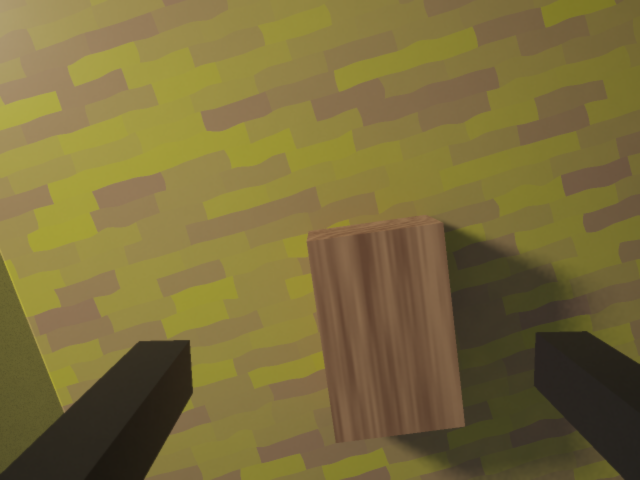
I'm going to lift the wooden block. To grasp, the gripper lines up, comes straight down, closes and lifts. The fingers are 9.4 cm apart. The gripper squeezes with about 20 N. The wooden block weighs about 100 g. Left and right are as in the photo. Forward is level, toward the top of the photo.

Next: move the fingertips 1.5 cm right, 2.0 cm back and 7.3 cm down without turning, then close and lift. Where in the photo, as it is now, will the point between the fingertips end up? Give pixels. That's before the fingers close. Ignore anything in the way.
(383, 341)

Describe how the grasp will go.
It's held firmly, and lifts cleanly.

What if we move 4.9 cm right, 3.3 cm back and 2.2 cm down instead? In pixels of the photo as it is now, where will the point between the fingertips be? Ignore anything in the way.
(503, 430)

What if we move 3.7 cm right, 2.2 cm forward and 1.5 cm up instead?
(520, 296)

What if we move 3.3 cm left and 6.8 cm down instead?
(268, 298)

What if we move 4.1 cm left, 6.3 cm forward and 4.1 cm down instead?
(233, 136)
